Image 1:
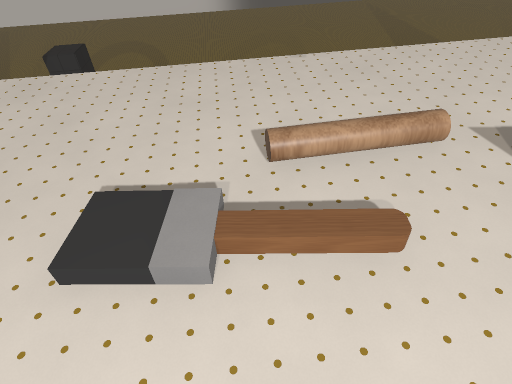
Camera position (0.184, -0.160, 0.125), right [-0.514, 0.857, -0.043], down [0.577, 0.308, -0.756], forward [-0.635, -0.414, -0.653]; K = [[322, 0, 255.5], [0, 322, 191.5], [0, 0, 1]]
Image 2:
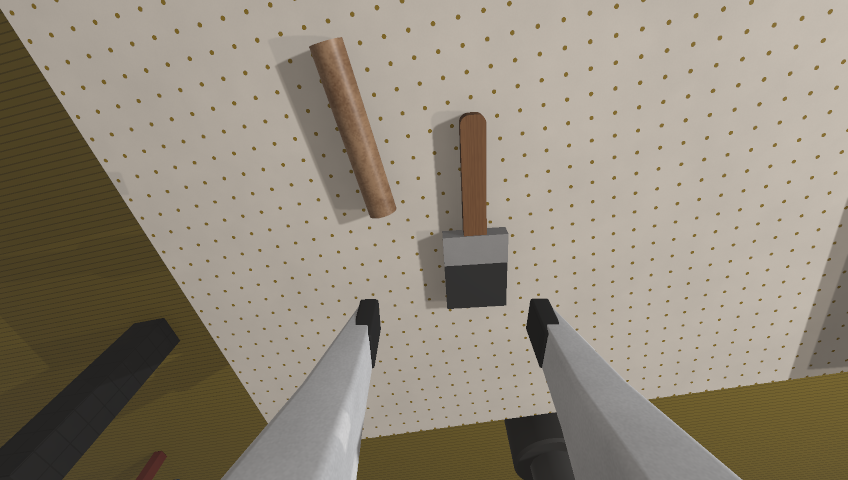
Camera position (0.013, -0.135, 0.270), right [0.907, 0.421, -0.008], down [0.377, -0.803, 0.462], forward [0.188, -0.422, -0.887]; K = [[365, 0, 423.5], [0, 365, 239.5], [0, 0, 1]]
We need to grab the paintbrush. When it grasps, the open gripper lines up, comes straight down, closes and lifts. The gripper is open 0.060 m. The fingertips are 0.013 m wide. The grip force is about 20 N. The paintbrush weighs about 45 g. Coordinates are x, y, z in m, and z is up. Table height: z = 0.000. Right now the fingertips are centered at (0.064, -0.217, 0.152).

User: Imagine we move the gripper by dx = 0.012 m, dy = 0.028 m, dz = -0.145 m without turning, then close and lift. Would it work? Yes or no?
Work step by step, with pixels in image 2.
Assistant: Open fingertips: (432, 165) and (514, 164)
Their height above the table: 0.007 m
Way in: clear.
The fingers overlap it by 0.005 m from their tips.
Width at the pads: 0.018 m
Once gripped, the pads press on it head-on.
Weight: about 45 g
Center of mass: (474, 239), 0.062 m horizontally from the middle of where it's gripped
The pads can hold that.
Answer: Yes

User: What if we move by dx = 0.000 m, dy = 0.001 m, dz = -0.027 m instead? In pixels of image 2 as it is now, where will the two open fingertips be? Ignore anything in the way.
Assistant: (387, 275) and (514, 275)

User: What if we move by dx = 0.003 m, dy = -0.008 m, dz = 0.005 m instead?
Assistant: (378, 338) and (526, 338)

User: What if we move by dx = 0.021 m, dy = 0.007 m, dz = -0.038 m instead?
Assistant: (432, 269) and (552, 268)

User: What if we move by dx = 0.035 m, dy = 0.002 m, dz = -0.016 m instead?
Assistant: (457, 314) and (587, 313)

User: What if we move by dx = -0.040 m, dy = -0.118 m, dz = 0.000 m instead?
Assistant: (226, 450) and (340, 450)

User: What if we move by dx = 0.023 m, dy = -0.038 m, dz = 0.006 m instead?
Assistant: (393, 400) and (527, 400)

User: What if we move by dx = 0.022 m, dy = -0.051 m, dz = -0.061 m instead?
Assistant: (392, 322) and (488, 322)

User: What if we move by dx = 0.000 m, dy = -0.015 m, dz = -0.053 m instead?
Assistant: (380, 272) and (489, 271)
